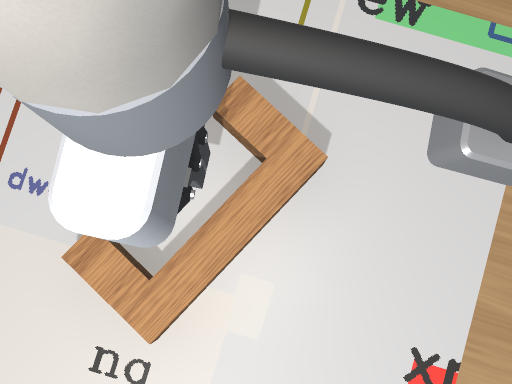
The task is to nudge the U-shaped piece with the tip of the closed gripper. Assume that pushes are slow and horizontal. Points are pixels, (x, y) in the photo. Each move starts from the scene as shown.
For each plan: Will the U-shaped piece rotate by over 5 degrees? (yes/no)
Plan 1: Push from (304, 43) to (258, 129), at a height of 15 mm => no
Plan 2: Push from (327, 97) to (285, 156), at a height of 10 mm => no
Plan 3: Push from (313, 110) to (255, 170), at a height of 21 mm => no
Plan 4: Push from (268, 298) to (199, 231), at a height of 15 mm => yes
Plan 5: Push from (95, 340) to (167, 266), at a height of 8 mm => no
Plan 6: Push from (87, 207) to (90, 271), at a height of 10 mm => yes
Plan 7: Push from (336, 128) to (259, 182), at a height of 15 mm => no
